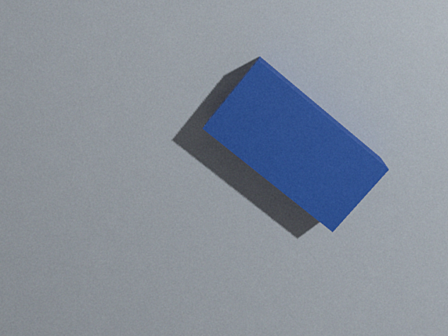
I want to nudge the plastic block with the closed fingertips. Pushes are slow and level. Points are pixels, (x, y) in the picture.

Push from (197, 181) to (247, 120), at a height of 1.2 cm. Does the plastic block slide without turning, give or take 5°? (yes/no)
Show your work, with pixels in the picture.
In the picture, it goes mostly up.
The center of mass is at (295, 143).
The push's line passes left of the center of mass.
Pushing up, left of the center of mass, turns it clockwise.
Answer: no
